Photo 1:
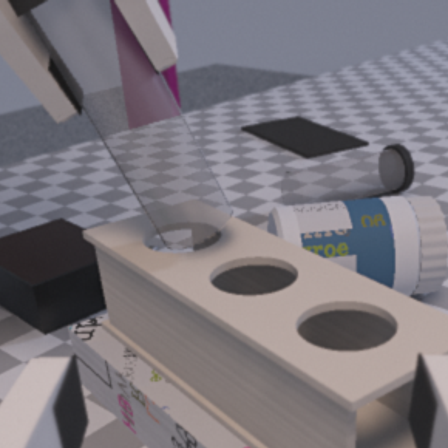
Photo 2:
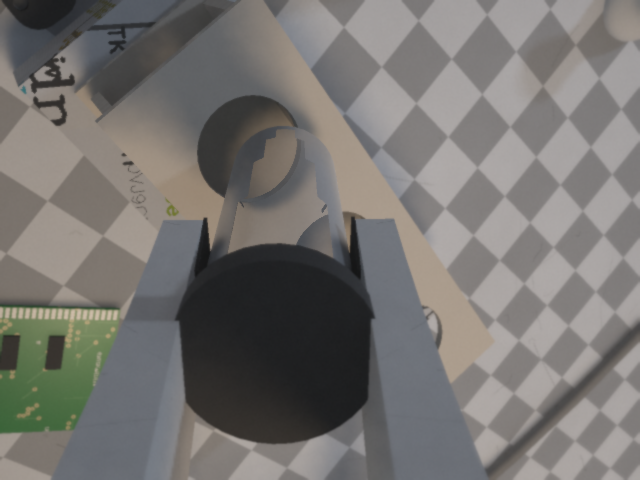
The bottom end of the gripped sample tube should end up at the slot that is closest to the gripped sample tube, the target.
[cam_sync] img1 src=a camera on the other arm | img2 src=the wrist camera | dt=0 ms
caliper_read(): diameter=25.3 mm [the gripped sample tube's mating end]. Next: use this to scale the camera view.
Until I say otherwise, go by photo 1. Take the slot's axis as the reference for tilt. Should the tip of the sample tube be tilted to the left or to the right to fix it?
The tip should be tilted to the left.
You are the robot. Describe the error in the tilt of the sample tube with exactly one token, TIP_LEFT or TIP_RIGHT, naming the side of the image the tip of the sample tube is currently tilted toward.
TIP_RIGHT
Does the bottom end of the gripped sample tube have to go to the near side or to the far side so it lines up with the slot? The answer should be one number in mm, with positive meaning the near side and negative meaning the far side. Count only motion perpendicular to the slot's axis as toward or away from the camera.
-6.6
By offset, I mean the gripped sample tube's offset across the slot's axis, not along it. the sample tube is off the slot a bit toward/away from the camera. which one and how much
toward, 6.6 mm
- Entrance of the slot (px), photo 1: [182, 236]
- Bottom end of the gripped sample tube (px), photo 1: [200, 229]
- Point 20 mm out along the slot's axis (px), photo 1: [175, 179]
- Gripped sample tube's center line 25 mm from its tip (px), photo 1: [161, 161]
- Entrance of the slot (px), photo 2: [250, 150]
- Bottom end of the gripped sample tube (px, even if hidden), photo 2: [284, 175]
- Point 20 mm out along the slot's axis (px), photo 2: [280, 172]
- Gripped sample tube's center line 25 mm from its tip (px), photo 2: [282, 211]
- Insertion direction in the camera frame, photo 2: [-0.41, -0.35, 0.84]
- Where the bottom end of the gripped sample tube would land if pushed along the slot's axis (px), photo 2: [277, 170]
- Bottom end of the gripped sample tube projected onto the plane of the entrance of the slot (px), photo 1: [201, 242]
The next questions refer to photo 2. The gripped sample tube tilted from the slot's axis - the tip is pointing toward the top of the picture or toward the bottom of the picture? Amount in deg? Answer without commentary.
1° up
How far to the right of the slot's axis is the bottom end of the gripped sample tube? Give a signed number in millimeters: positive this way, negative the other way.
+6.9
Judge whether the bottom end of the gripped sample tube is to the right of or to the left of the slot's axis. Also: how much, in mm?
6.9 mm right
